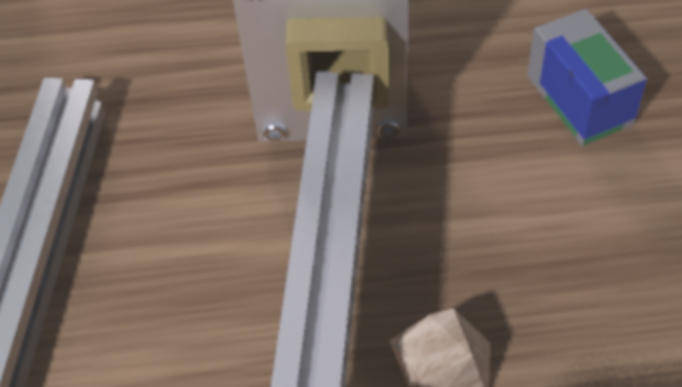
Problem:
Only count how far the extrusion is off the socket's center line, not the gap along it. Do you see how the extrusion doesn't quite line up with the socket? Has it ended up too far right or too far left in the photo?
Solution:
It's ended up too far right.
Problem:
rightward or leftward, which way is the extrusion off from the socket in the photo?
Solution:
rightward
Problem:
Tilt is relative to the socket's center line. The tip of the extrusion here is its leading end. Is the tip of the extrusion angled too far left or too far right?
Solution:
Too far right
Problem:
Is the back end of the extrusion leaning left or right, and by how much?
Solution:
Left, 6°
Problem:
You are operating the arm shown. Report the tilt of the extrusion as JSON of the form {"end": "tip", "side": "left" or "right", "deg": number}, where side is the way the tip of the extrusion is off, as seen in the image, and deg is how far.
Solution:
{"end": "tip", "side": "right", "deg": 6}
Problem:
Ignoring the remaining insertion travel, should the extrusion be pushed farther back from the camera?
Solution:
No.
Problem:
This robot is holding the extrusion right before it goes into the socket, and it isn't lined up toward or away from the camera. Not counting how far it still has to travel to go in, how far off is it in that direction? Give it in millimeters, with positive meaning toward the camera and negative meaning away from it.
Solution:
-5 mm
